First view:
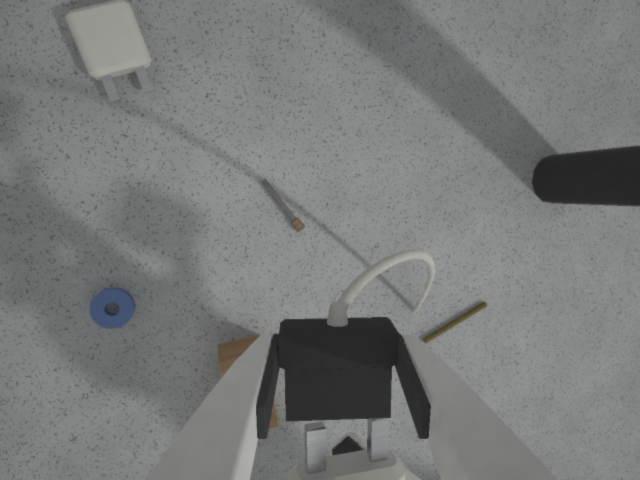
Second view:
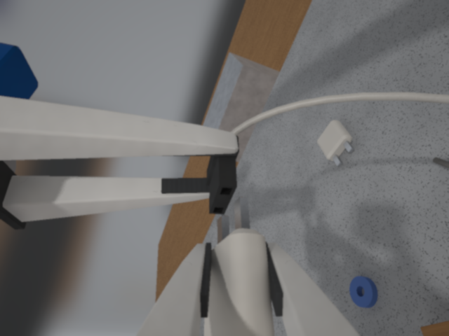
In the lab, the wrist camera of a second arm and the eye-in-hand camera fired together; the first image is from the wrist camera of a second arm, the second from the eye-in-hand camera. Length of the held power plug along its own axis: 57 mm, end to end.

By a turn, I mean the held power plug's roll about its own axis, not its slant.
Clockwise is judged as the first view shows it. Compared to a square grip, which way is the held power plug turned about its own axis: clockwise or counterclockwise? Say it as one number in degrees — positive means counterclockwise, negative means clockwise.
22
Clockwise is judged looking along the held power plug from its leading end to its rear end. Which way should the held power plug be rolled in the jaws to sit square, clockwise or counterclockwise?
Clockwise
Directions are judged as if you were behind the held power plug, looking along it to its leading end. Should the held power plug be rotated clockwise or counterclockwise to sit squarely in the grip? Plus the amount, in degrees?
Counterclockwise, 22°
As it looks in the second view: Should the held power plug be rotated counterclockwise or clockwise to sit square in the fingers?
Counterclockwise
